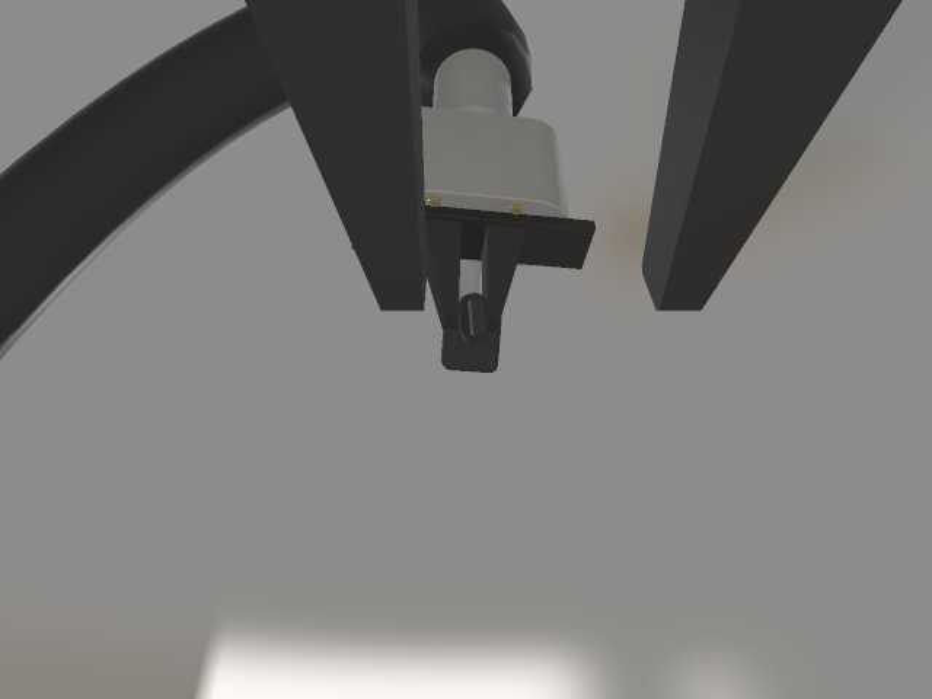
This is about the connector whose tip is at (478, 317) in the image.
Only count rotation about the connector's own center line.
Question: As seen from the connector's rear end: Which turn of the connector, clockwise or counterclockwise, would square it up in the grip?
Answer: Counterclockwise
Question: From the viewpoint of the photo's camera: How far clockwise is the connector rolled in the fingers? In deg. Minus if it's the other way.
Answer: -10
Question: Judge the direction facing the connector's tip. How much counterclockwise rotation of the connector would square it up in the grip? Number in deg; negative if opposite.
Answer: -10
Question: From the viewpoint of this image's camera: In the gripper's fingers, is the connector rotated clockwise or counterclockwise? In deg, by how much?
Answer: Counterclockwise, 10°
